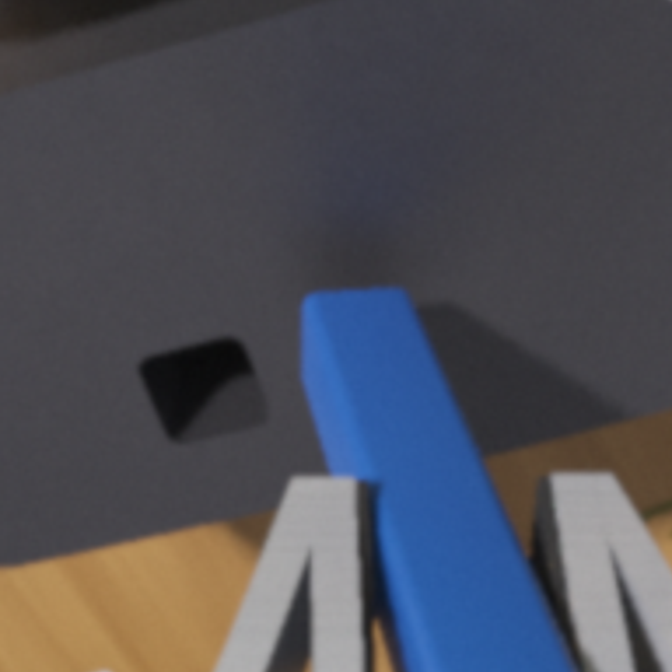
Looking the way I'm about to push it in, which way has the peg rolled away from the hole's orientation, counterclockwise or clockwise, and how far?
Clockwise, 18°.
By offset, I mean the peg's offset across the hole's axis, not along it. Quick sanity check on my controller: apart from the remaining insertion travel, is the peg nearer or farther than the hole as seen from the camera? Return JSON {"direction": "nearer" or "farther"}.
{"direction": "nearer"}
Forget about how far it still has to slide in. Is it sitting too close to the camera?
Yes
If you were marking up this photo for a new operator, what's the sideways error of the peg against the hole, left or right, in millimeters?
Right, 12.0 mm
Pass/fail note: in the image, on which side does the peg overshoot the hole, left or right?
Right
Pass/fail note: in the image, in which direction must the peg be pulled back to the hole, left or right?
Left
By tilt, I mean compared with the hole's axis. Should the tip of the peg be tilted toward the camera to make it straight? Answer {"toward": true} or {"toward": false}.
{"toward": true}
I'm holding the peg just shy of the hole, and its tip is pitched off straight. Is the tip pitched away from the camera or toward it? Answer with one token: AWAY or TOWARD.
AWAY
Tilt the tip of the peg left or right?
Right
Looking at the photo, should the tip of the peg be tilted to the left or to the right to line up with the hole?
To the right.
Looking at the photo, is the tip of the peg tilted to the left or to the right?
To the left.
